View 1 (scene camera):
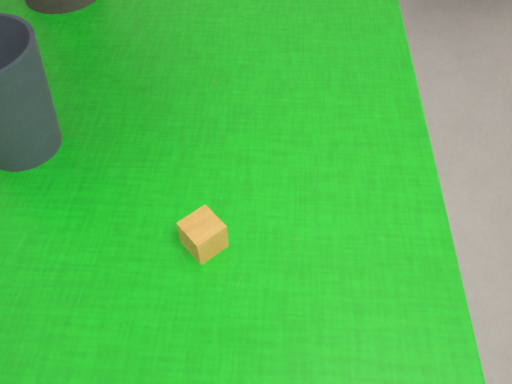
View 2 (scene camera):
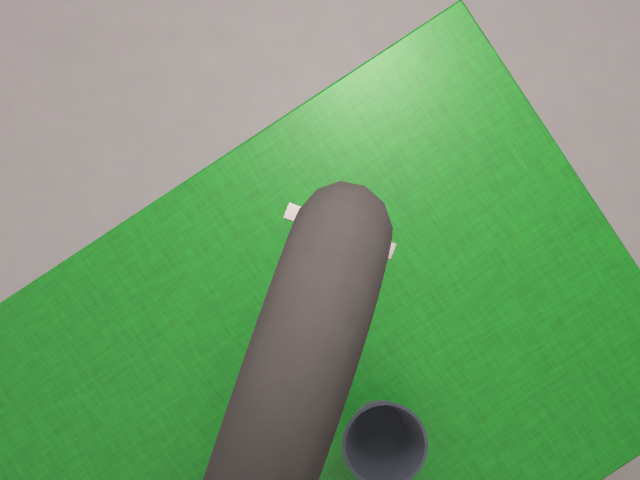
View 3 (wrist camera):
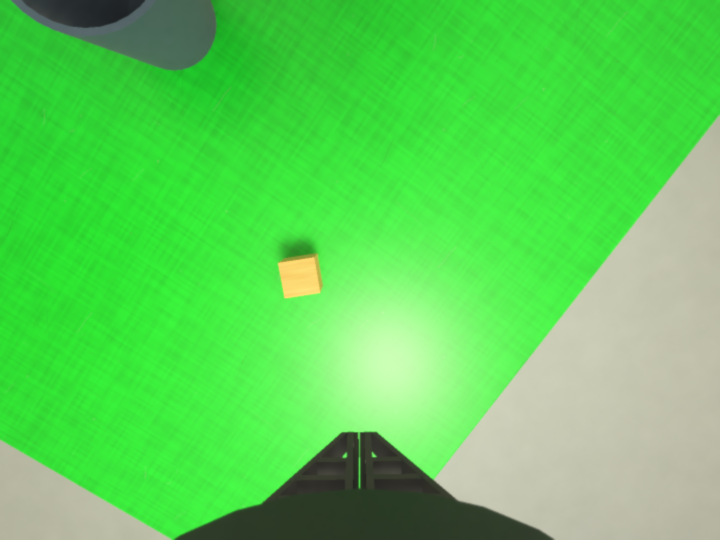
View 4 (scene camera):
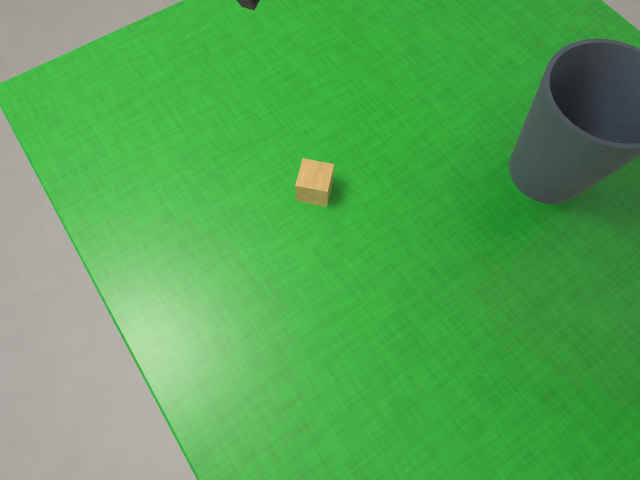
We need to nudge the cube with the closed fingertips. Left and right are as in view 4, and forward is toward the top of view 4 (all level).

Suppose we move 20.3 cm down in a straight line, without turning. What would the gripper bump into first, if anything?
Nothing
